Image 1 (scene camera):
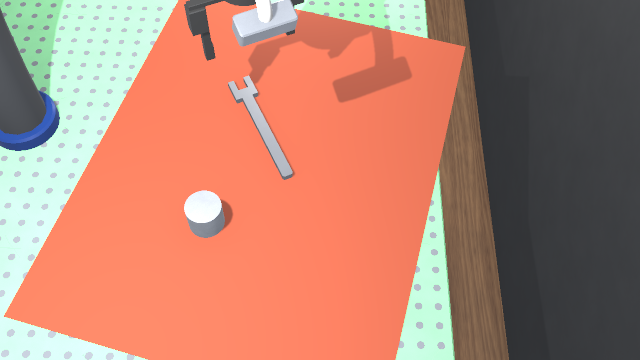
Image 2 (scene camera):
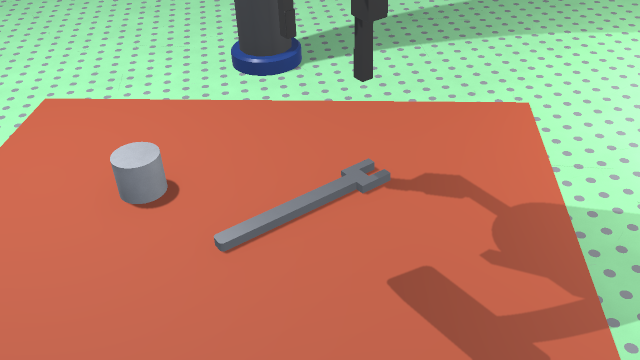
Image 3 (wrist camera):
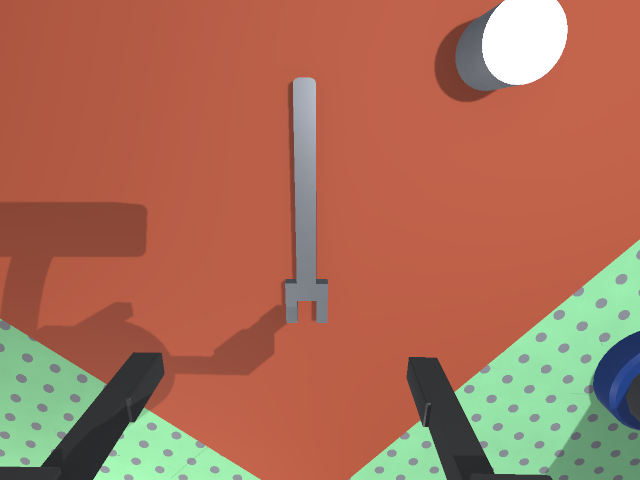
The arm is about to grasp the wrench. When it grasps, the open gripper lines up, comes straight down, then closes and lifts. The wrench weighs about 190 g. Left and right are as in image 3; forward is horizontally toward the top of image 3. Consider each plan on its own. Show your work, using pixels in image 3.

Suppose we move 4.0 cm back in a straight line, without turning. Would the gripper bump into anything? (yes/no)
Path of the gripper's tip: [285, 365] to [287, 447]
Height above the table: 14.0 cm to 14.0 cm
Nothing is in the way.
Answer: no

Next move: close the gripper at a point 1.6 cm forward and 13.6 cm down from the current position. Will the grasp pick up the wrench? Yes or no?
Open fingertips: [239, 223] and [365, 226]
Their height above the table: 0.3 cm
Way in: clear.
The fingers overlap it by 0.5 cm from their tips.
Width at the pads: 1.4 cm
Once gripped, the pads press on it head-on.
Weight: about 190 g
Center of mass: [306, 223], 0.2 cm horizontally from the middle of where it's gripped
The pads can hold that.
Answer: Yes

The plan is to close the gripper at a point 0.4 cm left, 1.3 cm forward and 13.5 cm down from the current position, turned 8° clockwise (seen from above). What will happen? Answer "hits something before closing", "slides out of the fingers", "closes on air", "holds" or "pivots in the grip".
Open fingertips: [233, 219] and [358, 239]
Their height above the table: 0.5 cm
Way in: clear.
The fingers overlap it by 0.4 cm from their tips.
Width at the pads: 1.5 cm
Once gripped, the pads press on it about 5° from head-on.
Weight: about 190 g
Center of mass: [306, 223], 0.6 cm horizontally from the middle of where it's gripped
The pads can hold that.
Answer: holds

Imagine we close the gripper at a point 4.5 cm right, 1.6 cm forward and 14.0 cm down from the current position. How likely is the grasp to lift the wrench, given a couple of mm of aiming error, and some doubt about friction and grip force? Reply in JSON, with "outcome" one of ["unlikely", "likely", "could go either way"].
Open fingertips: [301, 221] and [425, 224]
Their height above the table: -0.1 cm
Way in: a finger hits the wrench at [300, 219].
Answer: {"outcome": "unlikely"}

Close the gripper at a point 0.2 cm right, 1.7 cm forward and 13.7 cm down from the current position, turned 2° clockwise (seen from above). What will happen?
Open fingertips: [241, 219] and [367, 226]
Their height above the table: 0.3 cm
Way in: clear.
The fingers overlap it by 0.6 cm from their tips.
Width at the pads: 1.4 cm
Once gripped, the pads press on it head-on.
Weight: about 190 g
Center of mass: [306, 223], 0.1 cm horizontally from the middle of where it's gripped
The pads can hold that.
Answer: It's held firmly, and lifts cleanly.
